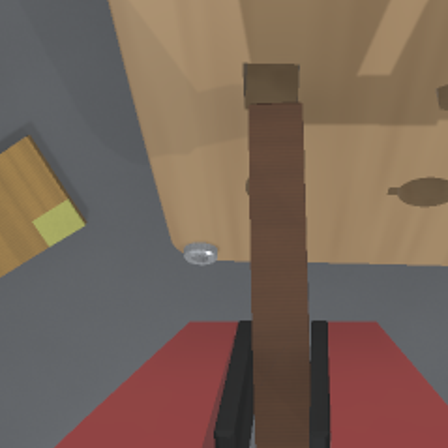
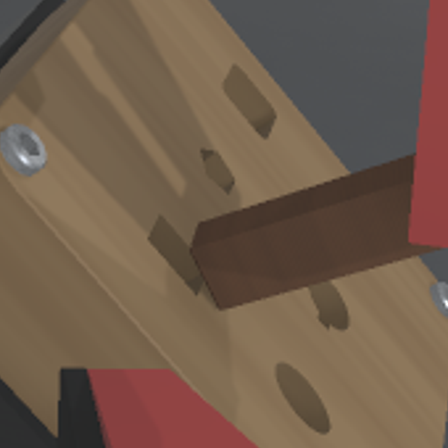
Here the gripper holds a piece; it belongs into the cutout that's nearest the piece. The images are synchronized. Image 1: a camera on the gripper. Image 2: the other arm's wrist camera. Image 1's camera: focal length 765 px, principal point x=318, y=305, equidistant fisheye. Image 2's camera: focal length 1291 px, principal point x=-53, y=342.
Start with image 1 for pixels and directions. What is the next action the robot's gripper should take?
Swing the piece's tail end 3° left and 16° towards the camera, pivoting on its tip. Roll it 3° clockwise, as seen from its tail end. Move the piece 1.0 mm left and 4.0 mm towards the camera. Then guide it straight in.
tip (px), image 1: x=277, y=114
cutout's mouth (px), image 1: x=271, y=88
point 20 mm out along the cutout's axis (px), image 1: x=266, y=220
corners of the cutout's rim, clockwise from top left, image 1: x=242, y=63, x=299, y=64, x=297, y=111, x=244, y=110
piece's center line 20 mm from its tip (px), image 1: x=280, y=258
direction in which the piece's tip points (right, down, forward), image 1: [-0.03, -1.00, 0.08]
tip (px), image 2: x=207, y=267
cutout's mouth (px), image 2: x=178, y=254
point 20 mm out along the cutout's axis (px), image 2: x=298, y=178
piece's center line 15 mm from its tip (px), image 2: x=313, y=235
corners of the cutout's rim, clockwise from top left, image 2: x=160, y=213, x=208, y=269, x=197, y=296, x=147, y=238
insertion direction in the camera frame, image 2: [-0.65, 0.44, 0.62]
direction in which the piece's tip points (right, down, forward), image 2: [-0.82, 0.25, 0.51]
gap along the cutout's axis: 1.6 mm
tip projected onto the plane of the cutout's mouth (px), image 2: x=198, y=272
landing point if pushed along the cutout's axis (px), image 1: x=277, y=105
